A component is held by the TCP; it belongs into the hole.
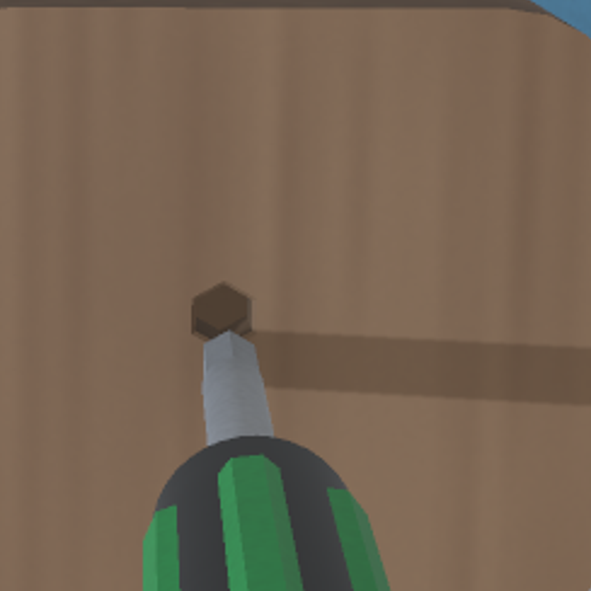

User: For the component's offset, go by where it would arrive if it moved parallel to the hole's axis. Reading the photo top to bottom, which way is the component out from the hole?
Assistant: Toward the bottom

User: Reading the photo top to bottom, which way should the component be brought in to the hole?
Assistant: Toward the top

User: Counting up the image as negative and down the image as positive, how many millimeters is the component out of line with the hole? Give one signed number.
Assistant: +4 mm

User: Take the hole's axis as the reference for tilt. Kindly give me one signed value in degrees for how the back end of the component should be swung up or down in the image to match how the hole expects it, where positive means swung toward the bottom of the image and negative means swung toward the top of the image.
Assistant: +1.6°

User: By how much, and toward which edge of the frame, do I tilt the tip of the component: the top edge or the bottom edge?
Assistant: 1.6° toward the top edge

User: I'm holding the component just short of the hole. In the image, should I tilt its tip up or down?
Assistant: Up
